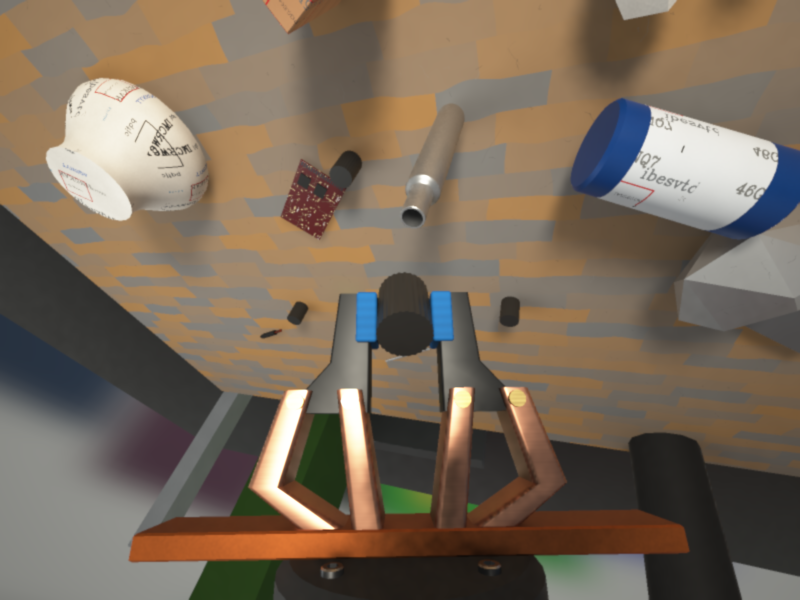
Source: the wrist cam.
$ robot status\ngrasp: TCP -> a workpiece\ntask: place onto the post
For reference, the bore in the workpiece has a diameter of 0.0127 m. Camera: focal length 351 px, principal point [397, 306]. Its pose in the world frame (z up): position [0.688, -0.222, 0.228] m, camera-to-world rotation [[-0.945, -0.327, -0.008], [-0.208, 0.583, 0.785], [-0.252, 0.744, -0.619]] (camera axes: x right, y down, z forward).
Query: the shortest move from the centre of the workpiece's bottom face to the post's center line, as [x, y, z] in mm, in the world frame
[6.6, 4.7, 0.0]
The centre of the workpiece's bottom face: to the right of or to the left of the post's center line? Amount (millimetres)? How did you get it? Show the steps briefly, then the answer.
Leading end at [403, 293], post at [412, 218]
Gap along the axis ≈ 46.3 mm
Pushed straight on, it lands at [429, 214]
Its miss has a component of 15.2 px right
Scale that way ≈ 2.35 px/mm
Offset = 15.2 / 2.35 = 6.5 mm
So: 6.5 mm right
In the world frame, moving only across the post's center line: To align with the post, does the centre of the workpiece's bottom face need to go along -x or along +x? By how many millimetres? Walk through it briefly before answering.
Move right ≈ -6.5 mm, along [-1.00, 0.02, 0.00]
Move to the far side ≈ 4.9 mm, along [0.02, 1.00, 0.00]
x: -6.5 × -1.0 + 4.9 × 0.02 = 6.6 mm
So: 6.6 mm +x
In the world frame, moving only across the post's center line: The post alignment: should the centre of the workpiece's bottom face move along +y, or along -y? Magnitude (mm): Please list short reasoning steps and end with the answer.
Move right ≈ -6.5 mm, along [-1.00, 0.02, 0.00]
Move to the far side ≈ 4.9 mm, along [0.02, 1.00, 0.00]
y: -6.5 × 0.02 + 4.9 × 1.0 = 4.8 mm
So: 4.8 mm +y
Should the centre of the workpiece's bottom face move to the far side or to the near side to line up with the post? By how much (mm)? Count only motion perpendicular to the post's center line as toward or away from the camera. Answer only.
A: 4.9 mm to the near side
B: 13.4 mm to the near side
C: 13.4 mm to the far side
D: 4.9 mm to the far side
D
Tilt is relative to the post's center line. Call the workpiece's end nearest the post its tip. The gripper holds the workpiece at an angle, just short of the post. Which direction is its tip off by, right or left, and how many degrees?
Left, 10 degrees
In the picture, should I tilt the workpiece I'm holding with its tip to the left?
No
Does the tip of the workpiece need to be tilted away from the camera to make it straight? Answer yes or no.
no
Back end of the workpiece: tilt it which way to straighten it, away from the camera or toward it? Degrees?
Away from the camera, 19°
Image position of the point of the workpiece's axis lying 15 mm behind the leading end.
[404, 320]
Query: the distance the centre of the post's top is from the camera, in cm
15.6 cm
